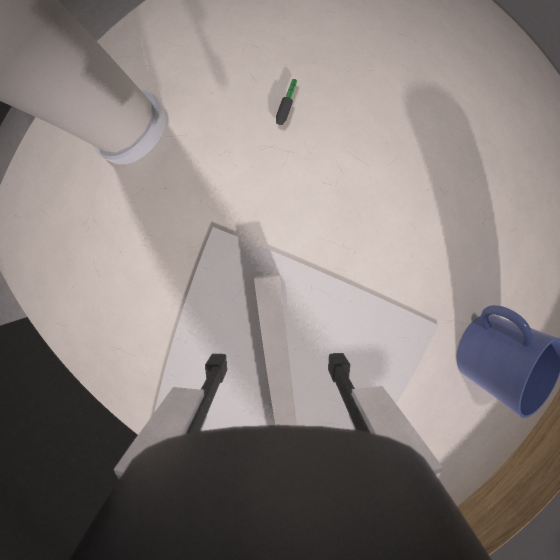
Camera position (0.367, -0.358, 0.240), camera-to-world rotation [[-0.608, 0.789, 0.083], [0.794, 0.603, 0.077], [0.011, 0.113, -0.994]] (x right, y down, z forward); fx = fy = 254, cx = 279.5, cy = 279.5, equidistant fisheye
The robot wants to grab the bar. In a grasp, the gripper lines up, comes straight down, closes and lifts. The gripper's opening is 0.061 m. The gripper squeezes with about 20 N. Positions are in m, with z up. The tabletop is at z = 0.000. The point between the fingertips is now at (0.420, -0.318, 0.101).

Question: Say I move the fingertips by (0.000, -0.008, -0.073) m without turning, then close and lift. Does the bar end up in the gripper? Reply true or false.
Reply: false

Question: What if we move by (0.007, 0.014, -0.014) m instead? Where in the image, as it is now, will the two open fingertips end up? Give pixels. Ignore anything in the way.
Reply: (241, 372) and (332, 371)

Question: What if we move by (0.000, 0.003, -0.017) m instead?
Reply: (235, 355) and (327, 354)

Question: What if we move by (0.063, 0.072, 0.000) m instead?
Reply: (262, 468) and (341, 464)

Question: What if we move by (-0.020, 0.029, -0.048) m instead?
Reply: (283, 338) and (358, 336)

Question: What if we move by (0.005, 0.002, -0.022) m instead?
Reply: (230, 356) and (319, 356)

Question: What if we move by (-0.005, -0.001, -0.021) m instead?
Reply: (235, 343) and (325, 343)

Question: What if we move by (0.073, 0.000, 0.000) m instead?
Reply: (174, 428) and (258, 435)

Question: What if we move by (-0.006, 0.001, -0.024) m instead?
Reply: (239, 342) and (327, 342)
